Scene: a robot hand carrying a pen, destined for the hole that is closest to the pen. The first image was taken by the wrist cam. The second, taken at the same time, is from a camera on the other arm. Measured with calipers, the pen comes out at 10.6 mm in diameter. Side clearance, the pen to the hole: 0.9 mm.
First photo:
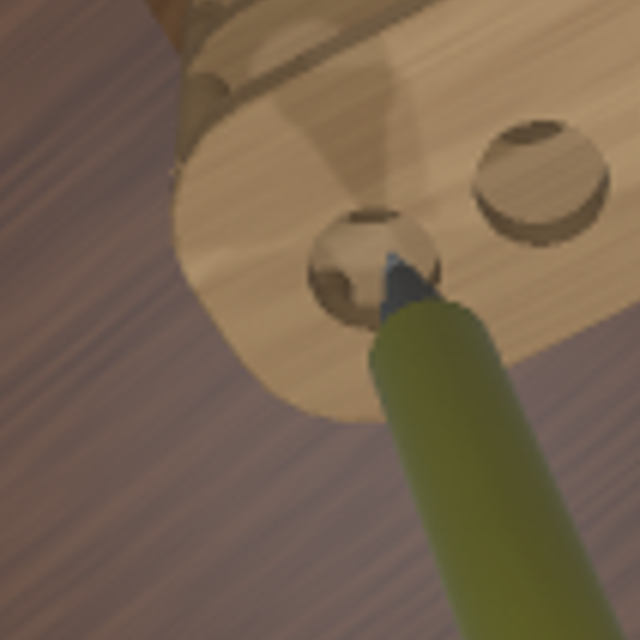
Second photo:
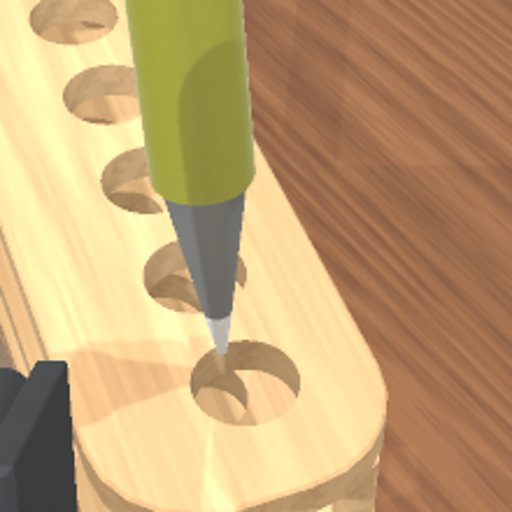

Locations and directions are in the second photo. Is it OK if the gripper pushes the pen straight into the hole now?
No. Swing the pen's rear end 3° right and 7° towards the camera, pivoting on its leading end. Move the pen 2.5 mm right and 2.0 mm towards the camera. Then slide it straight in.
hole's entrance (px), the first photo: [374, 270]
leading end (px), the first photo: [391, 256]
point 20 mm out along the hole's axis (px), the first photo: [380, 370]
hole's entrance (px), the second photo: [245, 382]
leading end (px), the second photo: [222, 351]
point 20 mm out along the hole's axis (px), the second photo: [243, 258]
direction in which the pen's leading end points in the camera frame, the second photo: [0.03, 0.74, 0.68]
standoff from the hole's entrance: 3.1 mm
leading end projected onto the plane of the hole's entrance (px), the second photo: [222, 368]
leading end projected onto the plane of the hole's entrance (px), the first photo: [390, 242]
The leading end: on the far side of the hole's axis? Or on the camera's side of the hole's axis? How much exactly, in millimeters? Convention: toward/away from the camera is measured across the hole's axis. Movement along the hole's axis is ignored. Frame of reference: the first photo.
2.7 mm to the camera's side
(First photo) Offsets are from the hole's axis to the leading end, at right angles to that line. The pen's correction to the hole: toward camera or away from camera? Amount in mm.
Away from camera, 2.7 mm.
